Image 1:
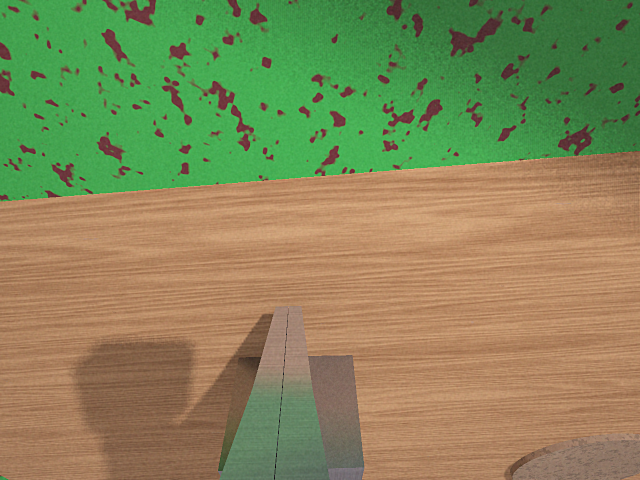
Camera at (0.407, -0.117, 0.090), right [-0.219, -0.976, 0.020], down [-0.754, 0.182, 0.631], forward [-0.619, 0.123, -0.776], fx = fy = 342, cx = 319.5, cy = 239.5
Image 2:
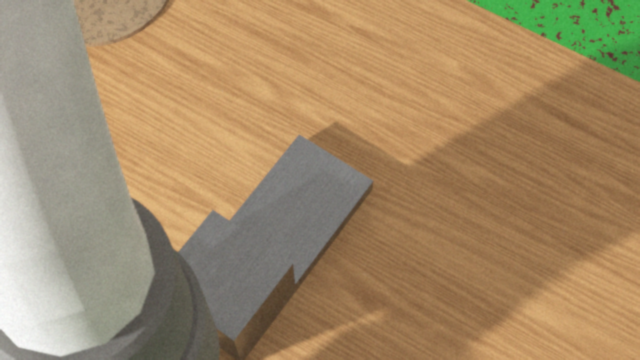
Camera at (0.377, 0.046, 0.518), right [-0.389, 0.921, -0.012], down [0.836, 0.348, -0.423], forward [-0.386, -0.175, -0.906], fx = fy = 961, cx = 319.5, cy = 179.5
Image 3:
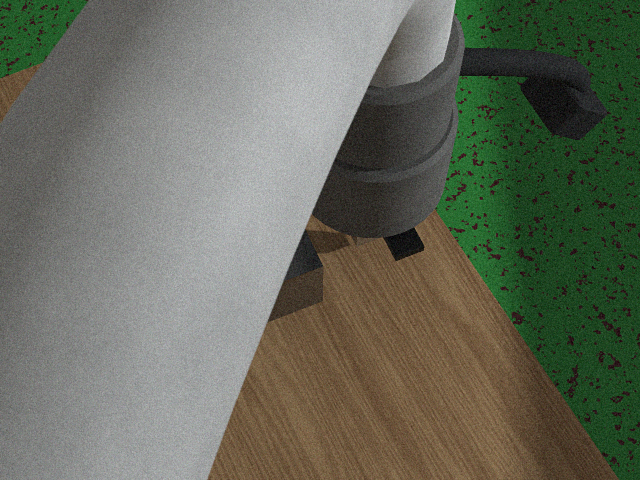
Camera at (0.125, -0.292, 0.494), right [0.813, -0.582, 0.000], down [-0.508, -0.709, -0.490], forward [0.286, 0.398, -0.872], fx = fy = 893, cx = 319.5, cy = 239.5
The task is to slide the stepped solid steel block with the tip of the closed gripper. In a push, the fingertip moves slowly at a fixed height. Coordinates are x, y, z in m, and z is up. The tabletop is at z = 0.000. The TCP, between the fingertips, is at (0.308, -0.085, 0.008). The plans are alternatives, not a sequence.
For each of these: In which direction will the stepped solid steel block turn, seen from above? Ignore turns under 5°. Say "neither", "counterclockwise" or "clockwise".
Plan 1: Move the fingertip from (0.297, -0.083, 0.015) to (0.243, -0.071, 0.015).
neither
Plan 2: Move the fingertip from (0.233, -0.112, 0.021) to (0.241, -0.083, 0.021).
counterclockwise
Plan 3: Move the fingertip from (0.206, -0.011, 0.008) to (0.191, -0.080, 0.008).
counterclockwise
